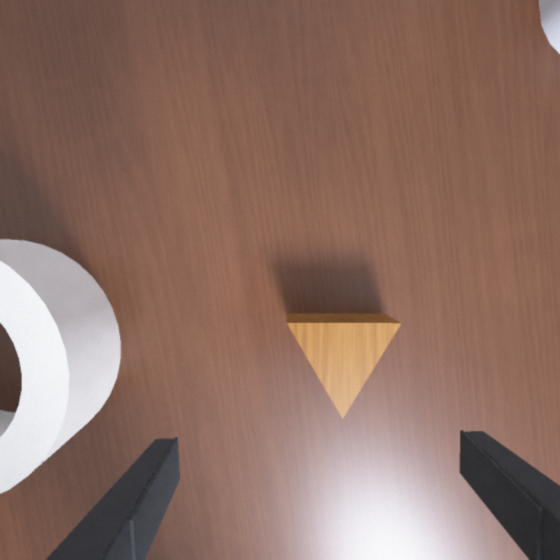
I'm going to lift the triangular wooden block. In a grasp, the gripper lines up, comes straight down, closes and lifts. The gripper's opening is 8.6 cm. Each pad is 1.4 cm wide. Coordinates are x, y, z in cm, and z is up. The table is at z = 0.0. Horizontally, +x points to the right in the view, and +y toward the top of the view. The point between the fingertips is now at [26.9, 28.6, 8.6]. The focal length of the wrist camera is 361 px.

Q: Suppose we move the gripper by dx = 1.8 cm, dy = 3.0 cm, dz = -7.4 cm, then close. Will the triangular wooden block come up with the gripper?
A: Yes.
